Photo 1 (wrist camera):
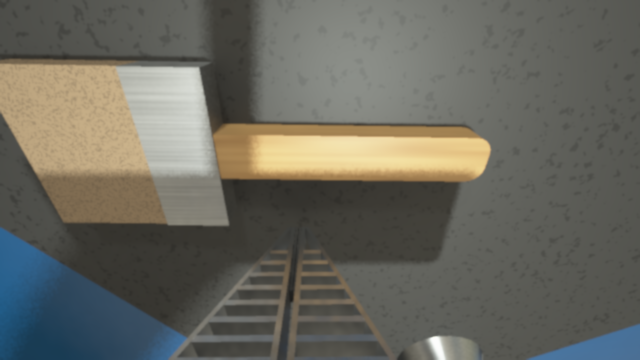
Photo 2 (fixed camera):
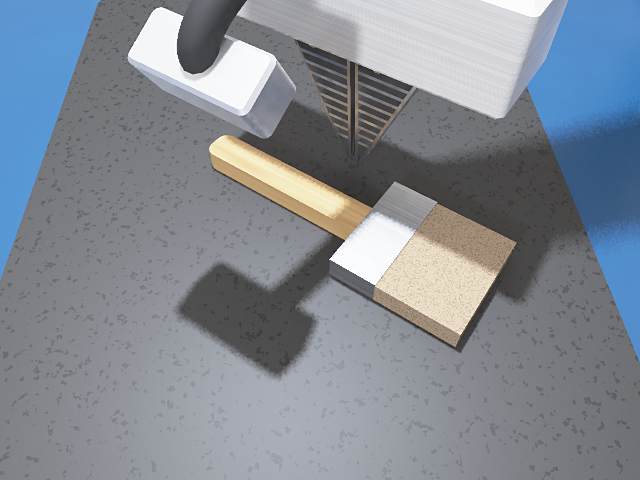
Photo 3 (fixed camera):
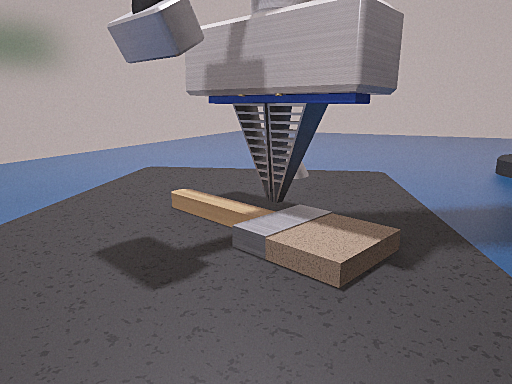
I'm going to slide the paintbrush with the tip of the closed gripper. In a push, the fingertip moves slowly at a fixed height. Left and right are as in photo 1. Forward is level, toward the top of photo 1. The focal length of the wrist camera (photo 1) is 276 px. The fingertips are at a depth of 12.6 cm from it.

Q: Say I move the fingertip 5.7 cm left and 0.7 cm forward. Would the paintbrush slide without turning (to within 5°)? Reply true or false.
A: true

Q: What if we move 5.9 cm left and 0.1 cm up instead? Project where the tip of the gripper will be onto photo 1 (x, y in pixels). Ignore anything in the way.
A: (169, 233)

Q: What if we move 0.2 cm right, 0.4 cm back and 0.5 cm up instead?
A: (302, 247)

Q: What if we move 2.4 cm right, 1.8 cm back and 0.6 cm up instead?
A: (350, 270)

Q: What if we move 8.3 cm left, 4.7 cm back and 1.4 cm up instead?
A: (133, 324)
